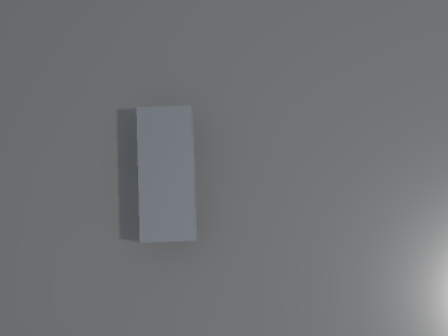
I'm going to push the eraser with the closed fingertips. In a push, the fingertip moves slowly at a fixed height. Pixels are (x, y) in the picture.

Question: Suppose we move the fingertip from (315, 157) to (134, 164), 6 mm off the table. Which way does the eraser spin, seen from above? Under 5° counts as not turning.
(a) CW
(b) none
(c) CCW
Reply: c
